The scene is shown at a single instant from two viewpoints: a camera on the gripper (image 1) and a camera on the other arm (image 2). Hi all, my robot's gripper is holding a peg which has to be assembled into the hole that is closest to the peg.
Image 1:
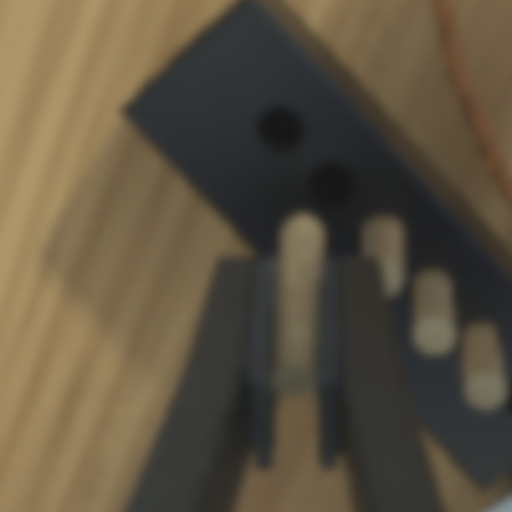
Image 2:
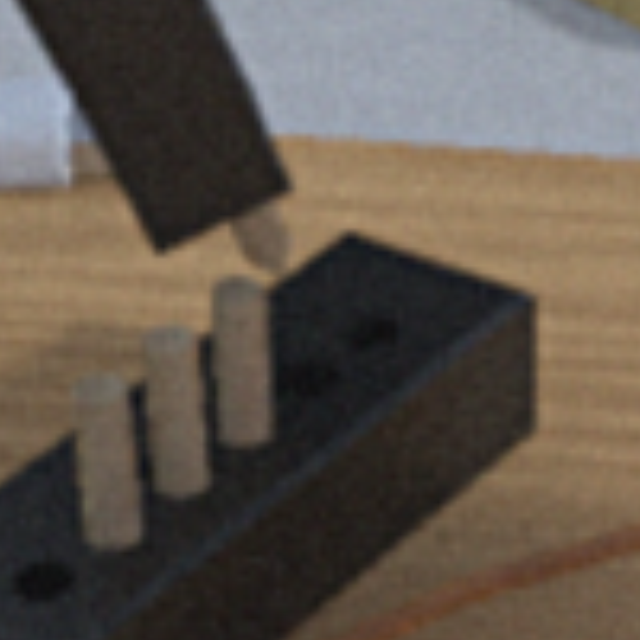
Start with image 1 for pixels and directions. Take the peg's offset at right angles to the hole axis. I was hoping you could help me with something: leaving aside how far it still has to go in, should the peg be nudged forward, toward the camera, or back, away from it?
forward
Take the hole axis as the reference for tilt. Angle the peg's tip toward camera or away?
away
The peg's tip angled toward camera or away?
toward
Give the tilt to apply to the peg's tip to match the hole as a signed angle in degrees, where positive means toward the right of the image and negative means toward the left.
+5°
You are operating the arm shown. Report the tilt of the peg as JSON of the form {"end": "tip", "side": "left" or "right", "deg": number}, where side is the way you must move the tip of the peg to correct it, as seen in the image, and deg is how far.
{"end": "tip", "side": "right", "deg": 5}
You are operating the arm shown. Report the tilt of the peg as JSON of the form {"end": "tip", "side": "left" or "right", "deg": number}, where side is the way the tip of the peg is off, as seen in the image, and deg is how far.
{"end": "tip", "side": "left", "deg": 5}
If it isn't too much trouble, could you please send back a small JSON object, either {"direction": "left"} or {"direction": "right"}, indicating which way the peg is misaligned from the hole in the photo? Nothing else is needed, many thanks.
{"direction": "left"}
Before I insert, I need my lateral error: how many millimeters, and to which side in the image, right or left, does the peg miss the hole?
2.8 mm, left
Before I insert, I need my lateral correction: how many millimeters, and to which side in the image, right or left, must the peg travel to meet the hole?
2.8 mm, right
